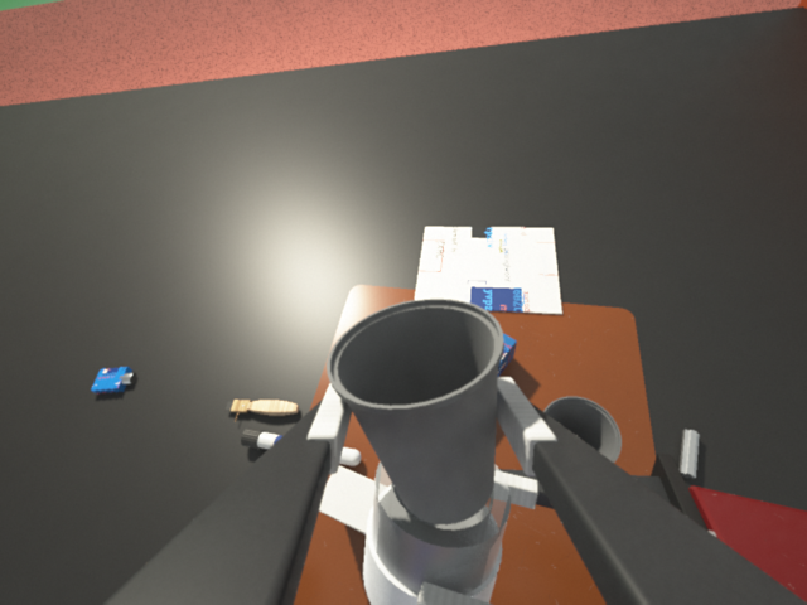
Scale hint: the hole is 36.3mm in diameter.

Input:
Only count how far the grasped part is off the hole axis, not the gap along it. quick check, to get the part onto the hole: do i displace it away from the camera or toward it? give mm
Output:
away from the camera, 2.4 mm

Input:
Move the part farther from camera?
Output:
Yes

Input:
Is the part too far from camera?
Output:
No

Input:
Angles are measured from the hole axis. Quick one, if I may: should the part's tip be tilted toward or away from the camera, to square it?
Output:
Toward

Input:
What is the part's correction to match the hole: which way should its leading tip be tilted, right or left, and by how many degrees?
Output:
Left, 15 degrees

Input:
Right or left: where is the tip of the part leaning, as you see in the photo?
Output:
right
